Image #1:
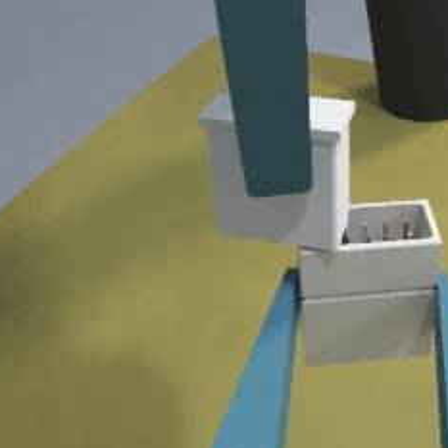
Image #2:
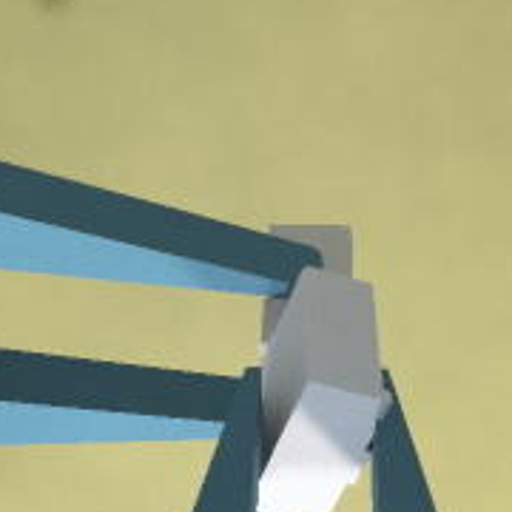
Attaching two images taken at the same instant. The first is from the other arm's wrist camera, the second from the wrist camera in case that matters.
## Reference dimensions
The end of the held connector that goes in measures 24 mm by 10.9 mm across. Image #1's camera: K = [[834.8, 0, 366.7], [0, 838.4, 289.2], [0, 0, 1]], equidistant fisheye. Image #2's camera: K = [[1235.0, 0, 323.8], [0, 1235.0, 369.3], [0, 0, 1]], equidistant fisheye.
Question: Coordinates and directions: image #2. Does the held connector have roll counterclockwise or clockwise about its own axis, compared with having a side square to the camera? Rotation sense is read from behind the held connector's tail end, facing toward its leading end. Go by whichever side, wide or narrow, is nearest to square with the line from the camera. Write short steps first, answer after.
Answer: Across its leading end, its midline runs from (276, 324) to (345, 343)
Square to the camera, that would run from (274, 335) to (347, 332)
So it's rolled about 22° clockwise
Answer: clockwise
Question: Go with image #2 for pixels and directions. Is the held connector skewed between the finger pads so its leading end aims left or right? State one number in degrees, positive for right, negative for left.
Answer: -2
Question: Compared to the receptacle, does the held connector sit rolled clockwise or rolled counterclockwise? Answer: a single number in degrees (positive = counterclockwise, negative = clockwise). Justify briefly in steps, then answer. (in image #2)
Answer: Across its leading end, its midline runs from (276, 324) to (345, 343)
Matched to the receptacle, that would run from (274, 334) to (347, 333)
So it's rolled about 20° clockwise
Answer: -20
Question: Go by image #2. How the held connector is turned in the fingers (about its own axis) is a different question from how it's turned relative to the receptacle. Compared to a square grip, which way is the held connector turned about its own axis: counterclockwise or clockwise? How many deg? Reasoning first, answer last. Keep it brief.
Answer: Across its leading end, its midline runs from (276, 324) to (345, 343)
Square in the fingers, that would run from (274, 334) to (347, 333)
So it's rolled about 20° clockwise
Answer: 20° clockwise
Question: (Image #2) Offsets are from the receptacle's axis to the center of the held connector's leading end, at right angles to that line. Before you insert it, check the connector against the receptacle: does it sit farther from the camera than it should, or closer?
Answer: Closer
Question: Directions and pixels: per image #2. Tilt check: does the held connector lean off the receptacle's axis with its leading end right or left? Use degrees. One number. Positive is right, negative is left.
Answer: -2
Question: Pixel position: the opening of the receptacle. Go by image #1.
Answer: (366, 224)
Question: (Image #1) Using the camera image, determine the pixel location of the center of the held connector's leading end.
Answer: (283, 226)
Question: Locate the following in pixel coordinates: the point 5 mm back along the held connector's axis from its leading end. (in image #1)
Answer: (281, 205)
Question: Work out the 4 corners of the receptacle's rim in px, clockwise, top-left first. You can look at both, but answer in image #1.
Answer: (301, 211), (422, 202), (434, 238), (306, 247)
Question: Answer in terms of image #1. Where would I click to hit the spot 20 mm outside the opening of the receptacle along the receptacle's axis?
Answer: (369, 136)
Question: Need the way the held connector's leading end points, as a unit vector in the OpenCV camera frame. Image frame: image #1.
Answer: [-0.02, 0.76, 0.65]
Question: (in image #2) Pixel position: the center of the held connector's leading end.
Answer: (311, 334)
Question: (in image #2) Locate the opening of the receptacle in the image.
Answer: (307, 410)
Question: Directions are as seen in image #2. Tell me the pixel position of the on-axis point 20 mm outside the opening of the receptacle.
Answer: (304, 505)
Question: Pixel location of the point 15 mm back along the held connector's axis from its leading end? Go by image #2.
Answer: (313, 403)
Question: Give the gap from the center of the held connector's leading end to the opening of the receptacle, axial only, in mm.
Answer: 0.5
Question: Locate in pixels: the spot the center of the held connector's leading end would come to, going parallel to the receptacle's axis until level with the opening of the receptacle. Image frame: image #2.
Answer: (311, 332)
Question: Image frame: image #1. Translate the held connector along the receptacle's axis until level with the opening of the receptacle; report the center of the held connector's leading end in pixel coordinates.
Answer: (283, 228)
